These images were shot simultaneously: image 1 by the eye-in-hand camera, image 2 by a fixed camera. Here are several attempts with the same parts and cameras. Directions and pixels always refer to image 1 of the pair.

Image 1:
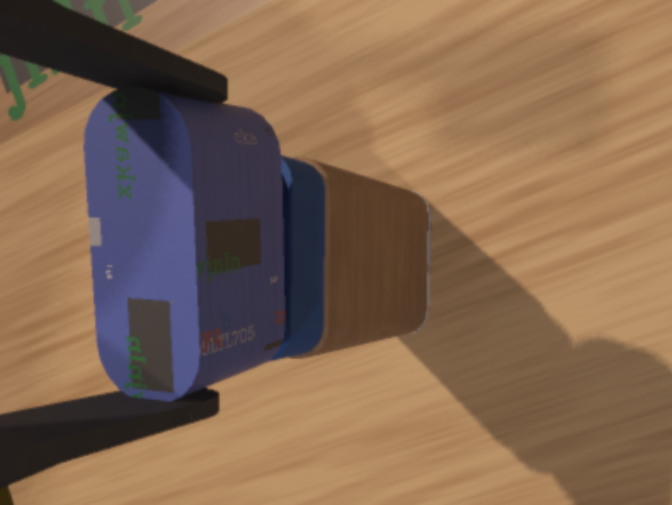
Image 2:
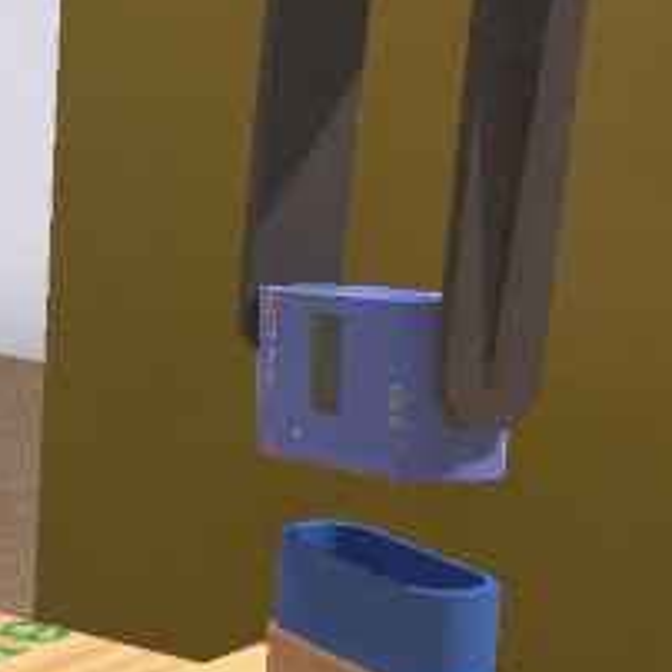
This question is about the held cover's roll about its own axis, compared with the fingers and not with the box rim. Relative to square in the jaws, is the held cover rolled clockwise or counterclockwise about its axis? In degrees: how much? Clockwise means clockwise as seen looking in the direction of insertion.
0°

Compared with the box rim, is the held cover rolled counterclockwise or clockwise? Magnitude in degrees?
clockwise, 2°

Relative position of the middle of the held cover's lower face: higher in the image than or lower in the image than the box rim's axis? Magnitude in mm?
higher, 3.8 mm

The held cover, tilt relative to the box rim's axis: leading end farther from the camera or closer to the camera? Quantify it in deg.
closer, 1°

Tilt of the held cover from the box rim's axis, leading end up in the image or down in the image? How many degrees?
up, 6°

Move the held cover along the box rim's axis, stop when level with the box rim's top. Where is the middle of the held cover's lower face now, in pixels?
(280, 243)

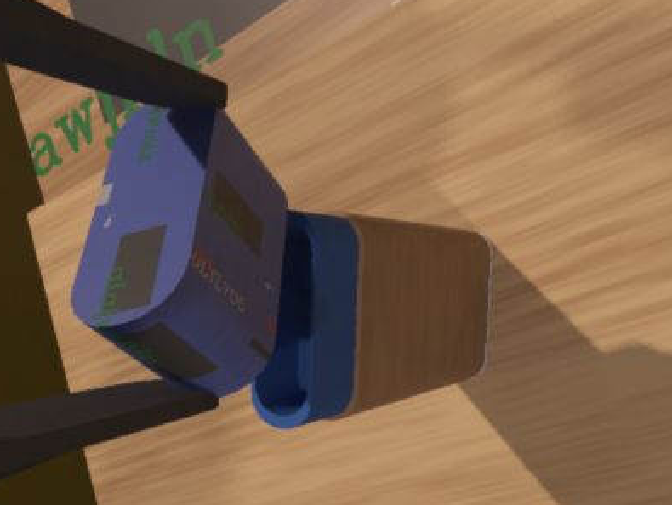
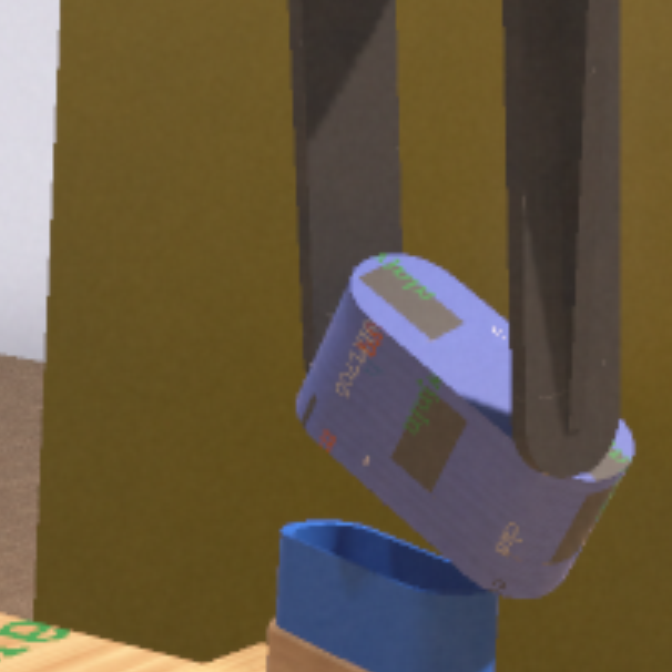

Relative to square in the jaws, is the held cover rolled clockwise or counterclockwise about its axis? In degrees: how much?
counterclockwise, 19°

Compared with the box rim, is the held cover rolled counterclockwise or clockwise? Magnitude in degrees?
counterclockwise, 20°

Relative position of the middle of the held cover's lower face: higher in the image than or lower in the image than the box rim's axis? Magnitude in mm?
higher, 9.7 mm

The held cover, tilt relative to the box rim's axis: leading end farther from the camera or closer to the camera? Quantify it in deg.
farther, 7°

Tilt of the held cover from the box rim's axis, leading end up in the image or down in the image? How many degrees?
down, 33°

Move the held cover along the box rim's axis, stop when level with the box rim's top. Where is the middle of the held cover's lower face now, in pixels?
(280, 280)

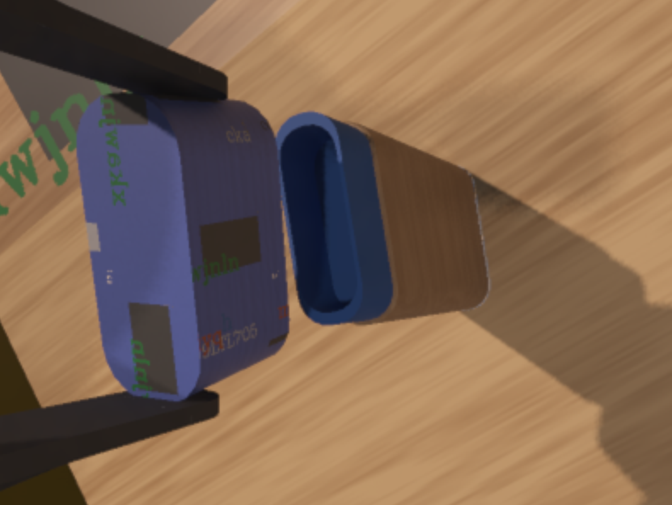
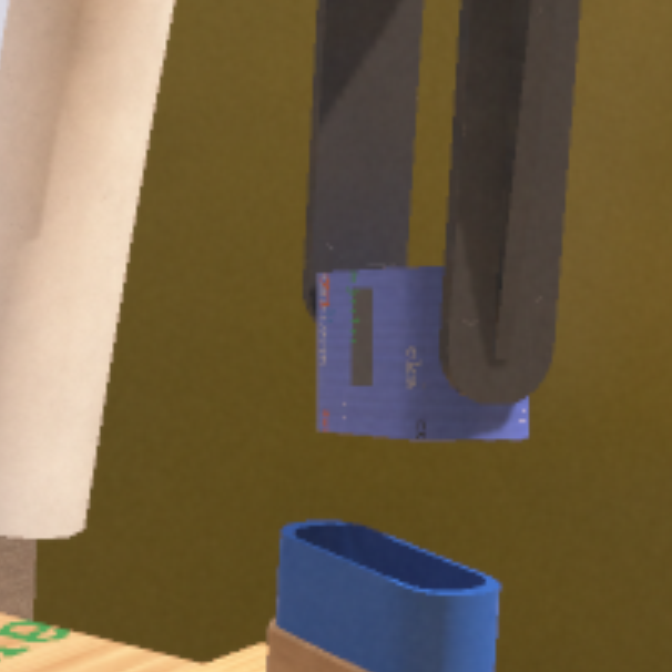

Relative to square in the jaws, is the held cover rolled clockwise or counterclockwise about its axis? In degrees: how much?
0°

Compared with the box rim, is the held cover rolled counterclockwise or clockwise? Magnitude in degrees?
clockwise, 13°

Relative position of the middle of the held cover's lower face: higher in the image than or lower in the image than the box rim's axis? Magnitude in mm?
lower, 5.8 mm

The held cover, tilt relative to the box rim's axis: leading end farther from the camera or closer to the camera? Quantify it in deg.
0°

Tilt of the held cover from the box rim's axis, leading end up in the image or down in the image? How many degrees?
up, 10°

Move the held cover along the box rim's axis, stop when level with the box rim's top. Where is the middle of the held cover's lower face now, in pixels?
(291, 239)

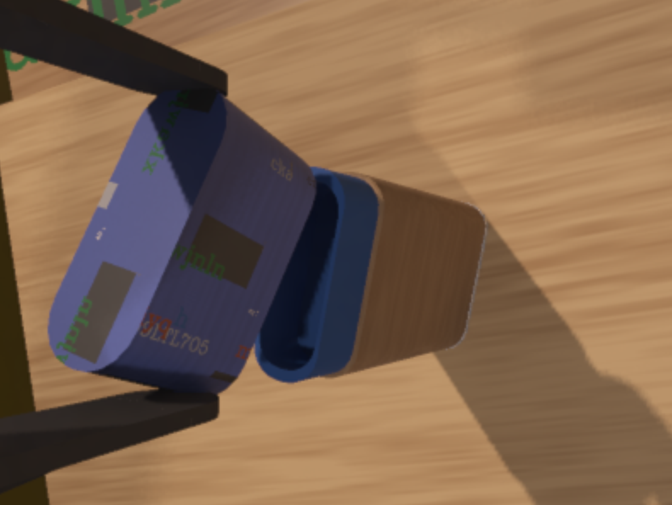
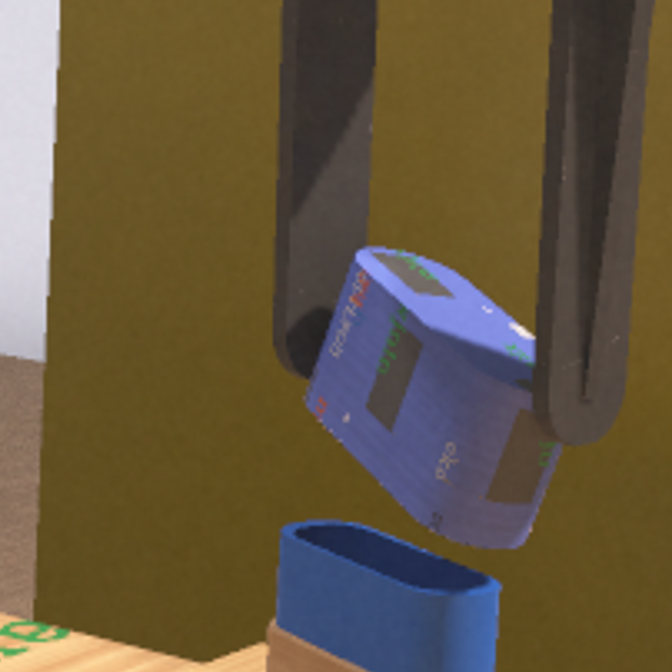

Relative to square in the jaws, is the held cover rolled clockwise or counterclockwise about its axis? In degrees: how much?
clockwise, 11°

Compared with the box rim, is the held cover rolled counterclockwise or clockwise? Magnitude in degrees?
clockwise, 3°

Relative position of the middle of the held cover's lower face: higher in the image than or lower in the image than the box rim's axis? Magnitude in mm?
higher, 0.9 mm

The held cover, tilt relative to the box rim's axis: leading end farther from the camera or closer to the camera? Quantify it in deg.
closer, 3°

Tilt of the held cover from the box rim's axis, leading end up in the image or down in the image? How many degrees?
down, 18°

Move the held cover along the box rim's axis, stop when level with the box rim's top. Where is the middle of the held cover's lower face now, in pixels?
(282, 272)

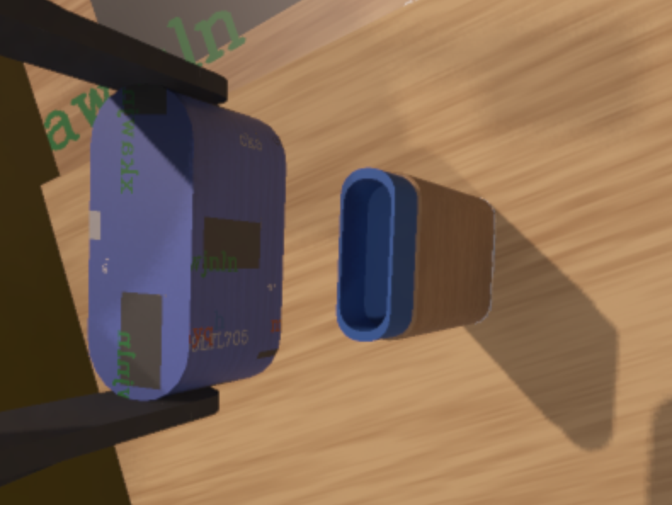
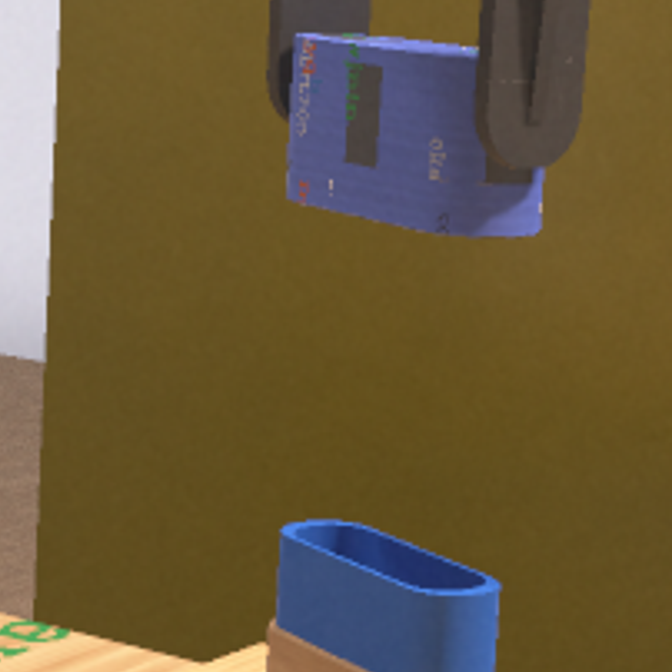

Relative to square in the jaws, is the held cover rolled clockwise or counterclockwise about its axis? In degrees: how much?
0°

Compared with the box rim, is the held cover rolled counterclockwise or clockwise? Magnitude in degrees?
0°

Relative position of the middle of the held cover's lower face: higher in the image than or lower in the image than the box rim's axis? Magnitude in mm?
0.0 mm

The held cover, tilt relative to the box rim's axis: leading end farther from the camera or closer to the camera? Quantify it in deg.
0°

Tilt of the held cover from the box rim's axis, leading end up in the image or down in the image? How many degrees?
0°

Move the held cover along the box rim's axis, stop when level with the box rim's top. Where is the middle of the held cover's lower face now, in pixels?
(365, 255)
